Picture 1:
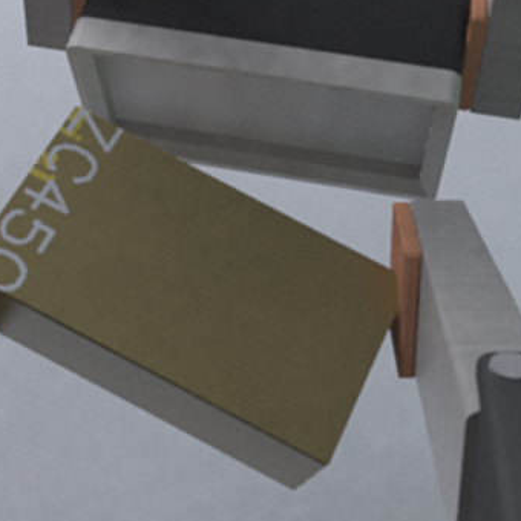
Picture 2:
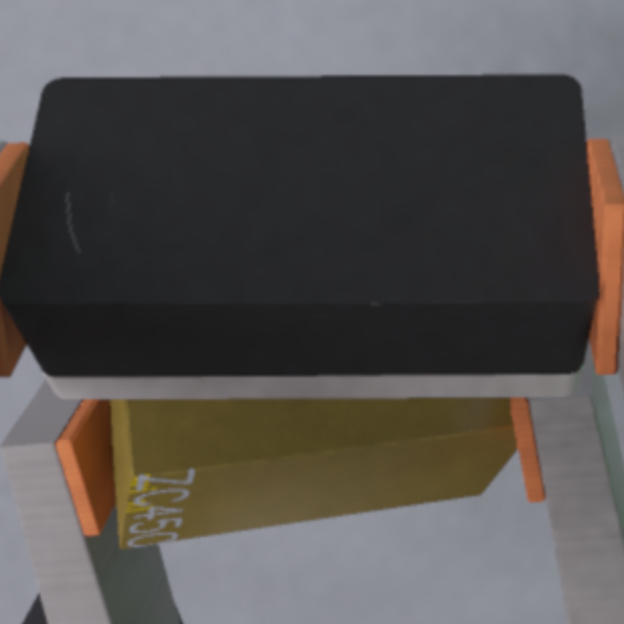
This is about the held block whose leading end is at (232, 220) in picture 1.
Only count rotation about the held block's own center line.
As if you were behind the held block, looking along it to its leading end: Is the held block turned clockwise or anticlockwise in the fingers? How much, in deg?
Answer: Clockwise, 12 deg
